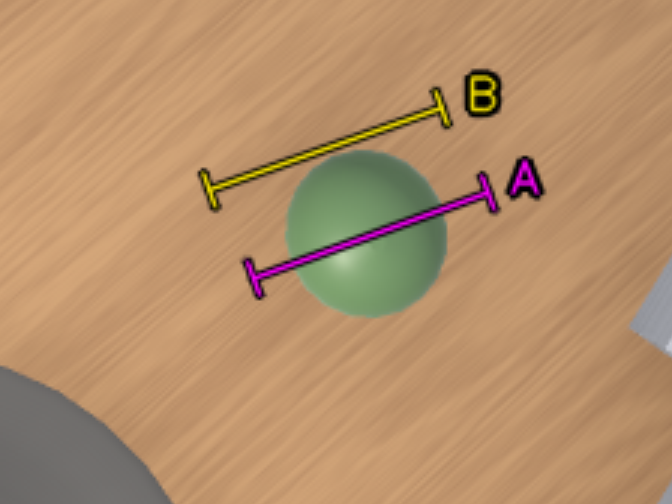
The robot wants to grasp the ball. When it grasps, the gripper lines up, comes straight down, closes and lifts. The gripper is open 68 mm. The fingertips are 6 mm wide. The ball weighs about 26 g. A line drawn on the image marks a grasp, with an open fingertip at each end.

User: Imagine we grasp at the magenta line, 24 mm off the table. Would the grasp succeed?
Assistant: Yes.
